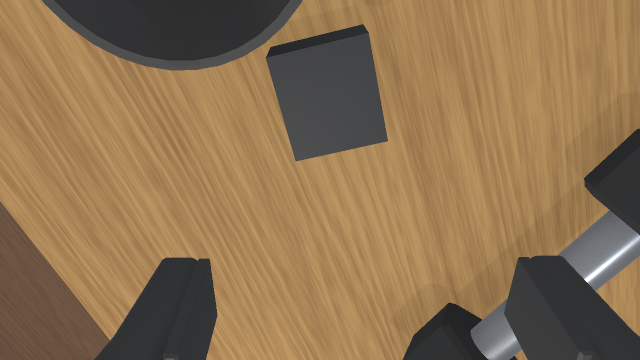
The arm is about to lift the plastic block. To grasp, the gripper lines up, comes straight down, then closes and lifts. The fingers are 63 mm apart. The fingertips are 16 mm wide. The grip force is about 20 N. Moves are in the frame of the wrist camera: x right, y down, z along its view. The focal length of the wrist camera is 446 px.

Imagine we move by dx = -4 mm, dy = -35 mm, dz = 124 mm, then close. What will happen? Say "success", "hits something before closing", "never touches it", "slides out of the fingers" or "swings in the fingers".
slides out of the fingers

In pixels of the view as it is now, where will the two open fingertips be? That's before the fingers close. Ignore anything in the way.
[265, 154] and [394, 153]

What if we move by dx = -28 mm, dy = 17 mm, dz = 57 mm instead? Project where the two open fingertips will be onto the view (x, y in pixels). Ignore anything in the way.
[171, 296] and [356, 295]

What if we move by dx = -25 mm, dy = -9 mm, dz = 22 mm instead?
[137, 233] and [379, 232]
